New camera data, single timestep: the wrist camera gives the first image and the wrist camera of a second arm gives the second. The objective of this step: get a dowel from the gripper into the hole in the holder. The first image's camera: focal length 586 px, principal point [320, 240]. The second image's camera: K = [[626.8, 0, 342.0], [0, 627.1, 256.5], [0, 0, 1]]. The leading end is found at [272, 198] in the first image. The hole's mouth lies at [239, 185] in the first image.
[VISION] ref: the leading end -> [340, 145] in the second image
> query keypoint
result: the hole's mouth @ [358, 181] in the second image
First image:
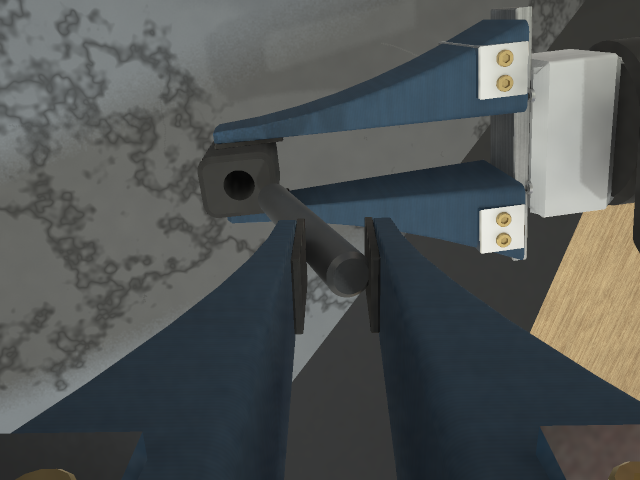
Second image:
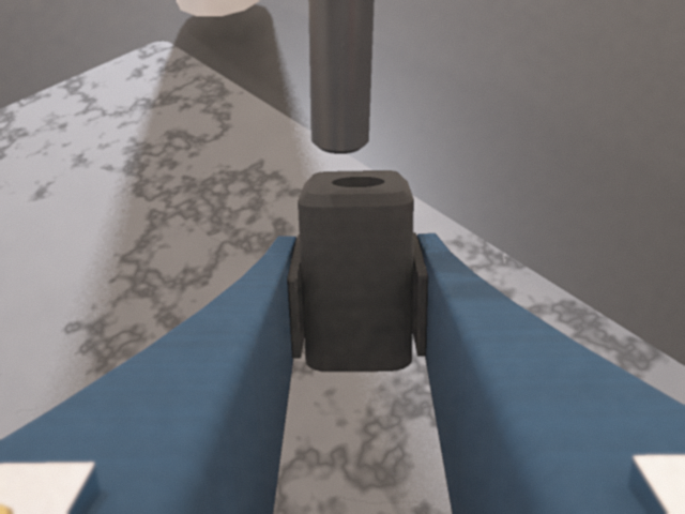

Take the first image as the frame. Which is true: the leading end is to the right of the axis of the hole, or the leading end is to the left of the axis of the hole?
right
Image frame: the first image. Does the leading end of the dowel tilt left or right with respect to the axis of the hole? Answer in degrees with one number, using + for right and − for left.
-12.8
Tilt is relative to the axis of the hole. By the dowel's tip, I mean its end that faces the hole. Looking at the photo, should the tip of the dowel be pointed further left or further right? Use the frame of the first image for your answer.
It should be pointed further right.
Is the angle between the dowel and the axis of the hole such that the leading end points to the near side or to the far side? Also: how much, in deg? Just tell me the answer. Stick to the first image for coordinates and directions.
7.1° to the far side
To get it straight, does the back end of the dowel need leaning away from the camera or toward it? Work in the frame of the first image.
Away from the camera
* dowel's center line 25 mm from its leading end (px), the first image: [291, 216]
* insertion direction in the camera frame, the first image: [-0.05, -0.36, 0.93]
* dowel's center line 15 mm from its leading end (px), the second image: [340, 59]
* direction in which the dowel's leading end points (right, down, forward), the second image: [-0.01, 0.84, 0.55]
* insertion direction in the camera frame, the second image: [0.03, 0.95, 0.32]
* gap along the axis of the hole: 9 mm
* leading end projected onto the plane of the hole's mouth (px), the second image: [341, 195]
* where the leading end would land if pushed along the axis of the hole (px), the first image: [273, 190]
